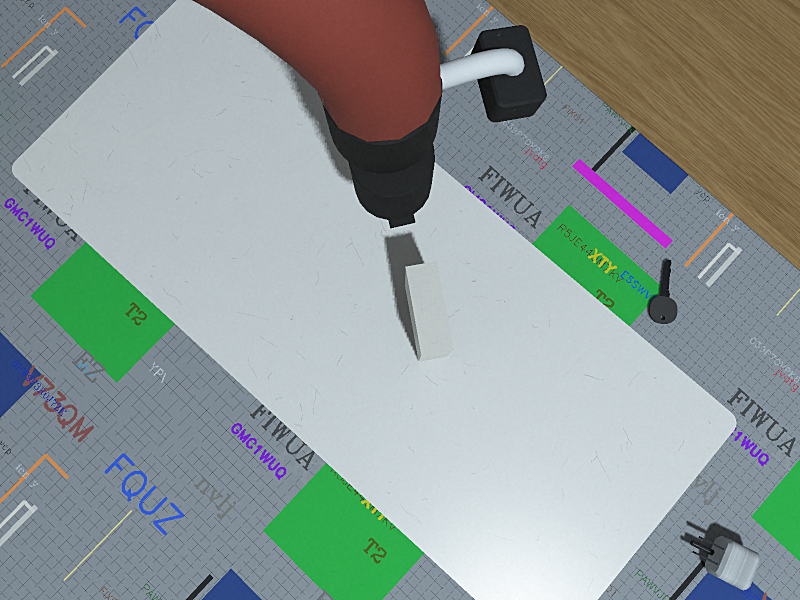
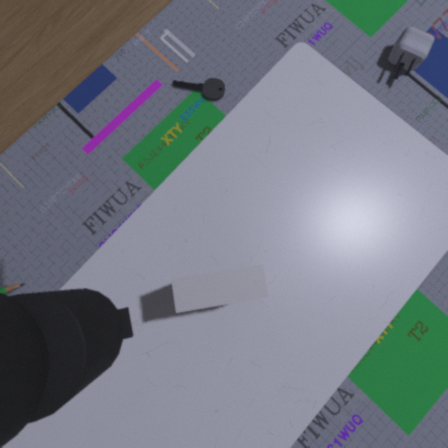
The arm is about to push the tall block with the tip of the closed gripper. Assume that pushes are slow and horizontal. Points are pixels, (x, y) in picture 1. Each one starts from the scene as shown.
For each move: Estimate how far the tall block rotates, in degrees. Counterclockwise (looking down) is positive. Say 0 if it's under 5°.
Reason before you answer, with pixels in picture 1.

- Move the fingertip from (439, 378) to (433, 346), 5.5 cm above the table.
Center of mass: (427, 314)
The line of the push goes through the center of mass.
That leaves almost no lever to turn it.
Answer: 0

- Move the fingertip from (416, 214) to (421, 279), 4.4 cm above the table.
Center of mass: (427, 314)
Looking along the push, its line passes 0.2 cm right of the center of mass.
That leaves almost no lever to turn it.
Answer: 0
